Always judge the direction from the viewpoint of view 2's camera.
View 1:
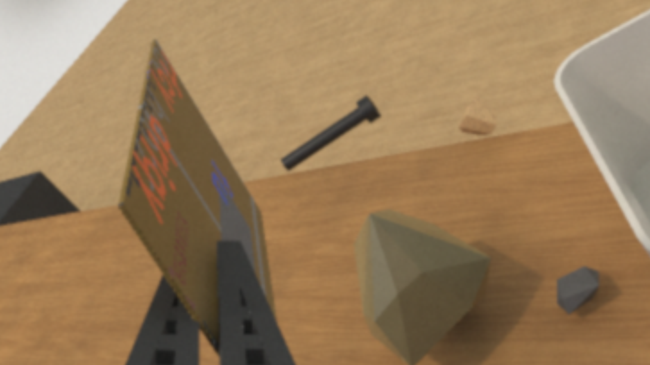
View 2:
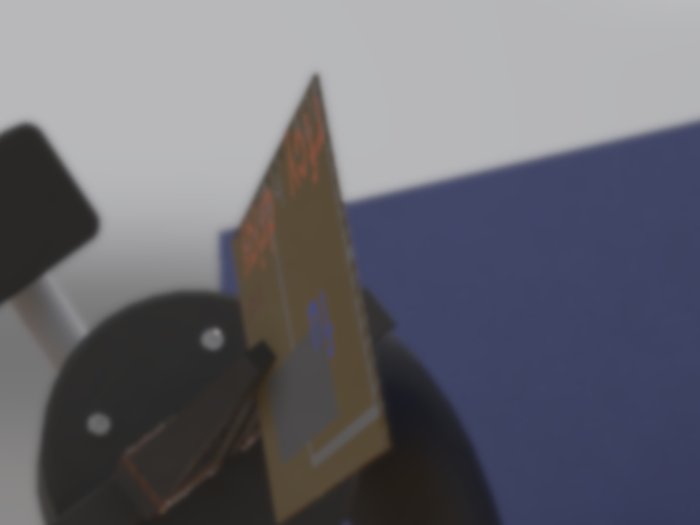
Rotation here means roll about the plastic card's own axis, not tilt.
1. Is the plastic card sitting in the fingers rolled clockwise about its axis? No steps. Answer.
yes
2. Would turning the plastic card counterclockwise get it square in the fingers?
yes
